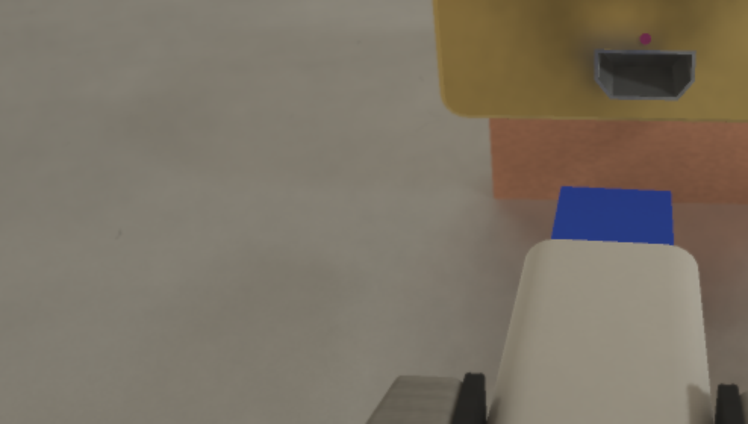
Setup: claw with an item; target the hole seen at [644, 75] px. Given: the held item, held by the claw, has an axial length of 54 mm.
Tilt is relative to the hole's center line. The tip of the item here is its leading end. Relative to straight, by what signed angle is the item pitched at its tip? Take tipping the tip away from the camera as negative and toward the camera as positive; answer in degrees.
+2.1°

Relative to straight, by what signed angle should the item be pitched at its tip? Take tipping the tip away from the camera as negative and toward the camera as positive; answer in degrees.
-2.1°

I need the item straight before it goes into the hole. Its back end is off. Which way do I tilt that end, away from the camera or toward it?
Toward the camera.

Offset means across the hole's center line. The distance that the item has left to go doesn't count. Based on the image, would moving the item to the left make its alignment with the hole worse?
Yes

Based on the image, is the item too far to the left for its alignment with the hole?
Yes

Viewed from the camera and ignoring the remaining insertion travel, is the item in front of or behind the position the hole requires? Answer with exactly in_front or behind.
behind

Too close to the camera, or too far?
Too far.

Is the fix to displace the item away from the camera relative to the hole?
No
